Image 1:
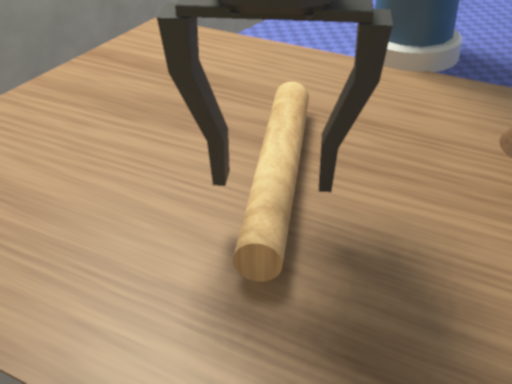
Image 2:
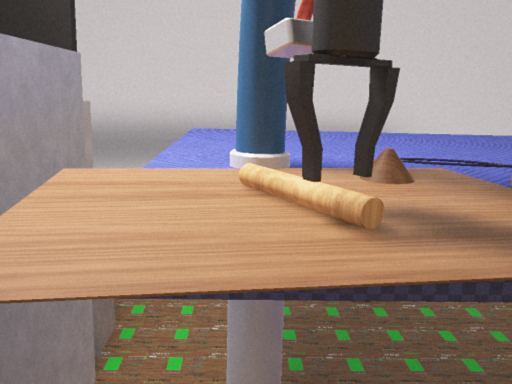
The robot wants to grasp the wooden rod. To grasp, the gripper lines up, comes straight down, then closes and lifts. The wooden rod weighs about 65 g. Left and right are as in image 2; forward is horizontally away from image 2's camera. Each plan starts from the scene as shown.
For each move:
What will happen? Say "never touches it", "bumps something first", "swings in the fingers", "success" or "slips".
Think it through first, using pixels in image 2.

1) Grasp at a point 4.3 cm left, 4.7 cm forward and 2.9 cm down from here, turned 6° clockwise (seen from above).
Open fingertips: (261, 198) and (307, 195)
Their height above the table: 0.5 cm
Way in: clear.
The fingers overlap it by 2.1 cm from their tips.
Width at the pads: 2.7 cm
Once gripped, the pads press on it about 5° from head-on.
Weight: about 65 g
Center of mass: (300, 190), 1.0 cm horizontally from the middle of where it's gripped
The pads can hold that.
Answer: success

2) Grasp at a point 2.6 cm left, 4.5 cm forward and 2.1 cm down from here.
Open fingertips: (280, 193) and (322, 188)
Their height above the table: 1.2 cm
Way in: clear.
The fingers overlap it by 1.4 cm from their tips.
Width at the pads: 2.5 cm
Once gripped, the pads press on it head-on.
Weight: about 65 g
Center of mass: (300, 190), 0.1 cm horizontally from the middle of where it's gripped
The pads can hold that.
Answer: success
